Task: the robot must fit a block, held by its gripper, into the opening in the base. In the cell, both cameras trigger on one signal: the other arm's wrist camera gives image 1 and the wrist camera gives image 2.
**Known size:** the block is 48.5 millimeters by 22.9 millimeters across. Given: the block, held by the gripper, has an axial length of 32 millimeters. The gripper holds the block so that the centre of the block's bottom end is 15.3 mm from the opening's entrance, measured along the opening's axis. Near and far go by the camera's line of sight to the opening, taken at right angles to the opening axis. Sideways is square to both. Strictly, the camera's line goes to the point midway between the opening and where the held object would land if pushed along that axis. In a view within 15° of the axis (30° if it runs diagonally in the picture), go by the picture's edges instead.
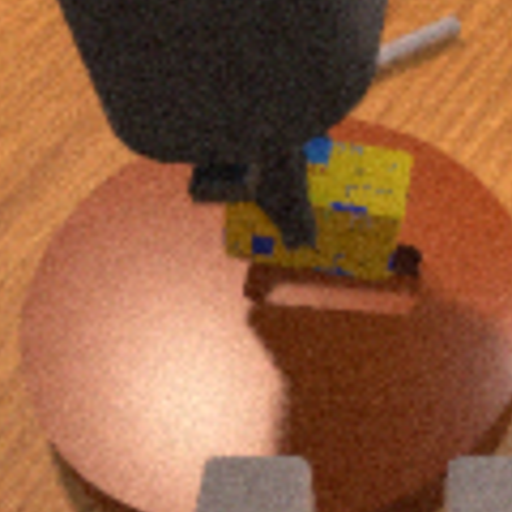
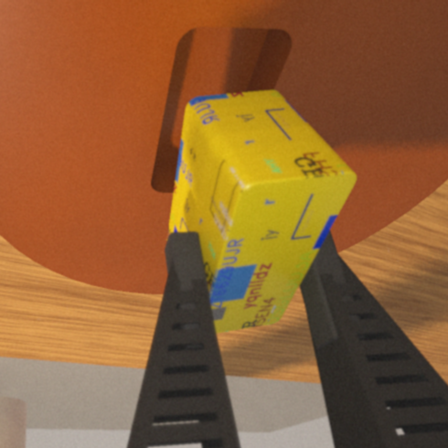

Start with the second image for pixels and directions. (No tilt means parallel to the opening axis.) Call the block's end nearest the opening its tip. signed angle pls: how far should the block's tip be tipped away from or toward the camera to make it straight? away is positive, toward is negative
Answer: -6°

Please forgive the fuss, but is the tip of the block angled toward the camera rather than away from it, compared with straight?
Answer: No

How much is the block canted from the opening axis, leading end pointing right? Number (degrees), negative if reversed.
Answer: -10

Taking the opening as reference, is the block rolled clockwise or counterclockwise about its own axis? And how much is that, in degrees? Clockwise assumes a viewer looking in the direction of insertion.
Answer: counterclockwise, 2°

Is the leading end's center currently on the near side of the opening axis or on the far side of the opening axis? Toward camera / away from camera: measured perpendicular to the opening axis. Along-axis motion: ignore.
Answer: far side

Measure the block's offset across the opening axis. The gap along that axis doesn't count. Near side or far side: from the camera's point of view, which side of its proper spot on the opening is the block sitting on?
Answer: Far side

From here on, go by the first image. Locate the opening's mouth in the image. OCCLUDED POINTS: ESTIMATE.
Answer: [332, 272]

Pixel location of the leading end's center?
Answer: [310, 237]

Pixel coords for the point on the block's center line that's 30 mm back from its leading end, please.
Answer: [318, 174]

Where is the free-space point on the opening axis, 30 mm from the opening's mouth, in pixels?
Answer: [325, 204]

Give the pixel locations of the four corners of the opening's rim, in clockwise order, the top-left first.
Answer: [257, 232], [423, 245], [413, 315], [239, 300]

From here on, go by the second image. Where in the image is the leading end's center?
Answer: [215, 181]

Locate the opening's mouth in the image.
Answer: [210, 126]

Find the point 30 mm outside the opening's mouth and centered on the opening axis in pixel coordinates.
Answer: [233, 210]

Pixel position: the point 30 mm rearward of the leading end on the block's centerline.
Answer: [261, 263]

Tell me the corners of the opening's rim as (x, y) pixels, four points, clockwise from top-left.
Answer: [180, 25], [299, 29], [229, 192], [148, 192]

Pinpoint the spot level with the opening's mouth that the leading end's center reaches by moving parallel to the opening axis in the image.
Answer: [204, 142]

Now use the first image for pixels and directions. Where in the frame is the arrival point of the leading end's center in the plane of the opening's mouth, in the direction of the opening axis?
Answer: [314, 270]
